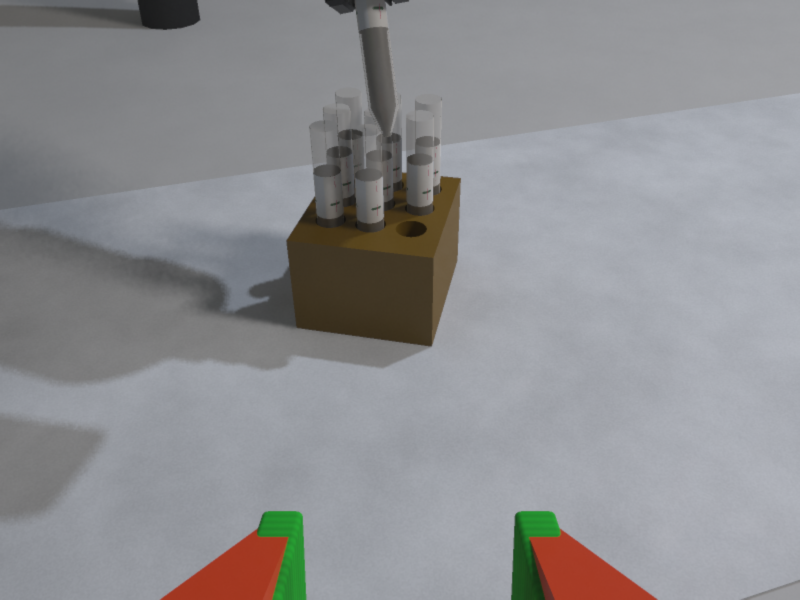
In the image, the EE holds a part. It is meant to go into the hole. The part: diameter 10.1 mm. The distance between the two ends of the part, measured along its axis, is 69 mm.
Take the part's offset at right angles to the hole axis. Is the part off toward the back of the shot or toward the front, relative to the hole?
Toward the front
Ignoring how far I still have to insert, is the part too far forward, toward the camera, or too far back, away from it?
It's too far forward.
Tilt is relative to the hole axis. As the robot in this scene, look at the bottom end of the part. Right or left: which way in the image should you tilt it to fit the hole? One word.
left
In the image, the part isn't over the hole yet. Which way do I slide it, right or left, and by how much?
Right, 8.1 mm
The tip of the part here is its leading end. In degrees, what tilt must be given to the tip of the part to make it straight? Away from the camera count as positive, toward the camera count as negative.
+30°
